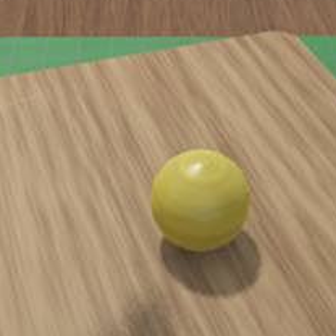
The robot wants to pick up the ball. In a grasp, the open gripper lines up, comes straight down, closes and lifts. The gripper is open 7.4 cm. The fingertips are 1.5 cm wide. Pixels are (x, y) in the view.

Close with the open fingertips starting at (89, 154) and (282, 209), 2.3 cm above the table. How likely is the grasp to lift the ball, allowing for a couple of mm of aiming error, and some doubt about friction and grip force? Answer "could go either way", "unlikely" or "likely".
could go either way
